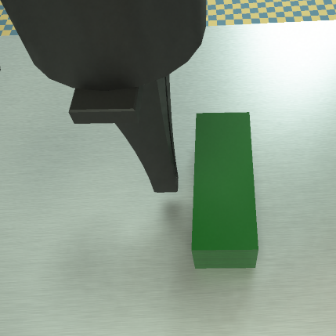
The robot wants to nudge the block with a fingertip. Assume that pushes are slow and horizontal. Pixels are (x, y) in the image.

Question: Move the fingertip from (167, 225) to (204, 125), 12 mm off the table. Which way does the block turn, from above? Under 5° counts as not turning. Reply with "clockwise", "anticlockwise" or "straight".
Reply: clockwise
